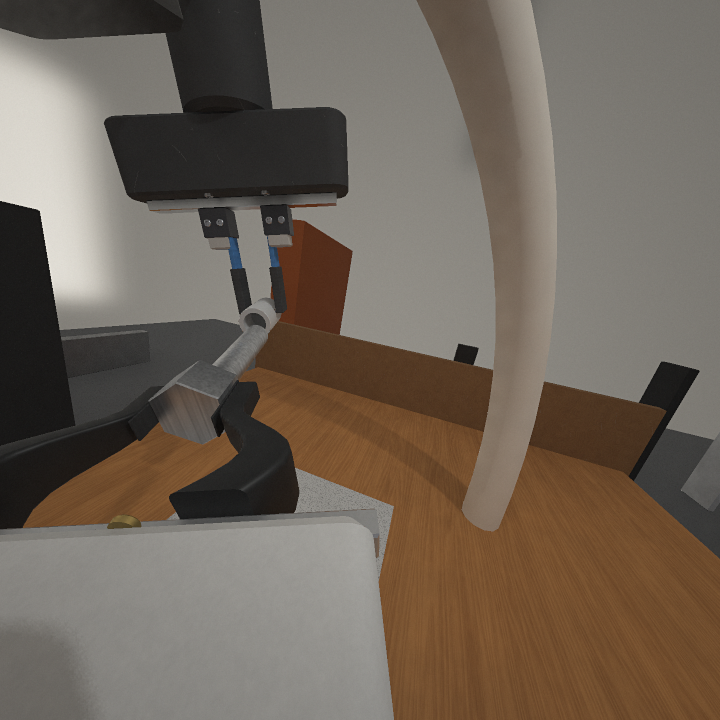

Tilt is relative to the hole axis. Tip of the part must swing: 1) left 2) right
1

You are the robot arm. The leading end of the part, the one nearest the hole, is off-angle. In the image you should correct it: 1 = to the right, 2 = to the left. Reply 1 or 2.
2

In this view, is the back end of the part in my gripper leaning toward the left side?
Yes

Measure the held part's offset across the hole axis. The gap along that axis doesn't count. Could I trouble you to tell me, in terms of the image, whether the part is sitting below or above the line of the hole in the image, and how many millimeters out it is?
Below, 4.7 mm

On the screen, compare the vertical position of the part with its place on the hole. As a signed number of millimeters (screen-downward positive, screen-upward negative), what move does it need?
-4.7 mm

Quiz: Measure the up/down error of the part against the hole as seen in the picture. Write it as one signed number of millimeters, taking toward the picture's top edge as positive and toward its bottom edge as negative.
-4.7 mm

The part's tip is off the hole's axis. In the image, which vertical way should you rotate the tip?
Down

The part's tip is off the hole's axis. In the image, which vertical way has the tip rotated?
Up

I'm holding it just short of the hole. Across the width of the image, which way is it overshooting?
To the right.

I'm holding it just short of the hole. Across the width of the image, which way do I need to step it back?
To the left.
